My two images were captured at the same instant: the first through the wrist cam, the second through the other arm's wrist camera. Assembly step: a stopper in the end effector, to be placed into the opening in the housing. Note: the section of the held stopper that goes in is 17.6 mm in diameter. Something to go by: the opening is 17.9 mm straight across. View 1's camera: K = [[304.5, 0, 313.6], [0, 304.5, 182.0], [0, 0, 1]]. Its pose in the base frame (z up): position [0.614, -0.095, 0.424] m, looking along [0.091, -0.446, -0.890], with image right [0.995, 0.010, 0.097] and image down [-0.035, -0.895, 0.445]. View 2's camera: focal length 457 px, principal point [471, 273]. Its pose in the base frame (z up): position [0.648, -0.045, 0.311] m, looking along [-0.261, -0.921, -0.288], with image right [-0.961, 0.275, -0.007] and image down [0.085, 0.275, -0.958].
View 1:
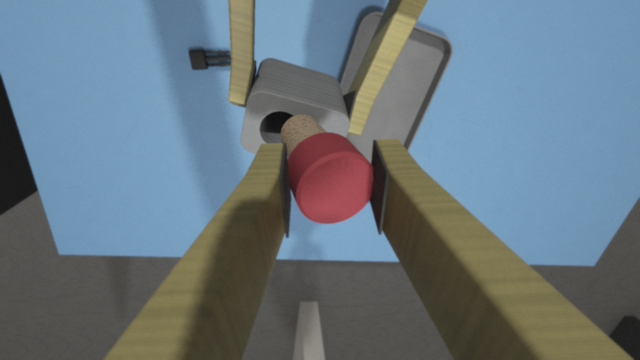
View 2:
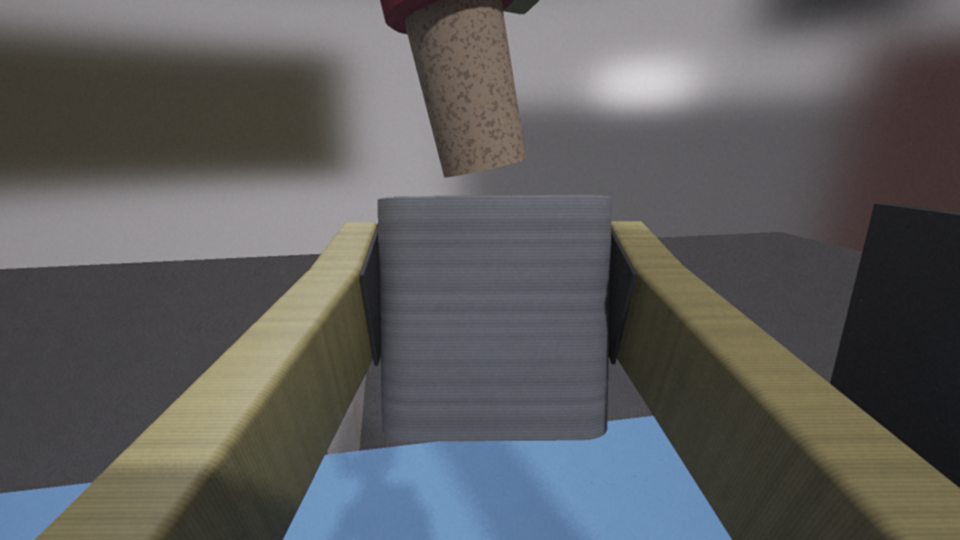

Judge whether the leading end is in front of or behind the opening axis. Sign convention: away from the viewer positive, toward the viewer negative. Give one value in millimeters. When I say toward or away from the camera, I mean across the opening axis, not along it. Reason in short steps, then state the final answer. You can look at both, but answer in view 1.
View 1: leading end at [300, 134], opening at [280, 130]
View 2: leading end at [484, 168], opening at [520, 201]
Let g be the gap along the axis, d the offset away from view 1's camera, and s the offset to the right in view 1
s ≈ 8.2 mm
In view 1 it looks 0.3 mm out along the axis: 0.48 g + 0.87 d - 0.06 s = 0.3
In view 2 it looks 6.6 mm out along the axis: 1.0 g - 0.07 d + 0.02 s = 6.6
Solving: g = 6.3 mm, d = -2.5 mm
So: -2.5
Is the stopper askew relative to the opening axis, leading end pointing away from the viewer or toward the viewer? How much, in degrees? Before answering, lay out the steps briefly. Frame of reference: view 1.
Leading end at [300, 134]
30 mm back along its center line: [323, 169]
If it were straight, that would be at [300, 179]
The difference has a component of 9.6 px toward the viewer
At about 2.46 px/mm, that's 9.6 / 2.46 = 3.9 mm
Its tail end leans asin(3.9 / 30) = 7° that way, so its leading end points away from the viewer
So: Away, 7 deg
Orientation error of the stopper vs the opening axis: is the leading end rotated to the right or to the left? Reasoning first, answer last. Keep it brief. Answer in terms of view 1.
Leading end at [300, 134]
30 mm back along its center line: [323, 169]
If it were straight, that would be at [300, 179]
The difference has a component of 22.1 px to the right
At about 3.05 px/mm, that's 22.1 / 3.05 = 7.2 mm
Its tail end leans asin(7.2 / 30) = 14° that way, so its leading end points to the left
So: Left
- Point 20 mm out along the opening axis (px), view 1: [278, 157]
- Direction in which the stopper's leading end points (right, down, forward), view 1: [-0.28, -0.51, 0.81]
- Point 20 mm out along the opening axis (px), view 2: [520, 102]
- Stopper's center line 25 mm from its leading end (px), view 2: [456, 31]
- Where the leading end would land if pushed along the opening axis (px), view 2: [485, 200]
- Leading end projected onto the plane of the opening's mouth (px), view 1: [300, 126]
